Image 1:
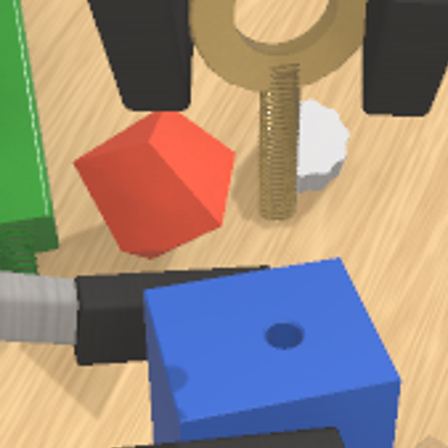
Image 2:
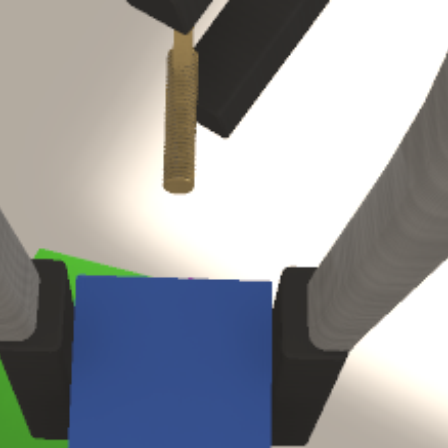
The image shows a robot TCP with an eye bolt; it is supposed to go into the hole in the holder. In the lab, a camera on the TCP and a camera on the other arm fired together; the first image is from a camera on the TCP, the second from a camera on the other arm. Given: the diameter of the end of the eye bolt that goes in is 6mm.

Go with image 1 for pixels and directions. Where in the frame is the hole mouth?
(283, 333)
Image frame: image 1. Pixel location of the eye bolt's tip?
(276, 211)
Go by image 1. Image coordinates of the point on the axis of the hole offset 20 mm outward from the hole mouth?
(286, 240)
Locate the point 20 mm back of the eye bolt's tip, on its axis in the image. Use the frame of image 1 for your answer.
(280, 100)
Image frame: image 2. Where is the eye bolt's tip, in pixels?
(178, 187)
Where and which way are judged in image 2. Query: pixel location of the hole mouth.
(178, 322)
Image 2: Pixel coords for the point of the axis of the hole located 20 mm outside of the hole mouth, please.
(181, 218)
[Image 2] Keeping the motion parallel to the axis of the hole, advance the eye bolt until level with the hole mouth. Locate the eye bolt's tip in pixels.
(174, 319)
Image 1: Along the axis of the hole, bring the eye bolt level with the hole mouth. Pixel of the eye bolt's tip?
(273, 332)
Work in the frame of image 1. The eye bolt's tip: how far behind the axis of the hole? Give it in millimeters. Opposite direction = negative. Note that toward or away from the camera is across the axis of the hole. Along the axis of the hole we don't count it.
0
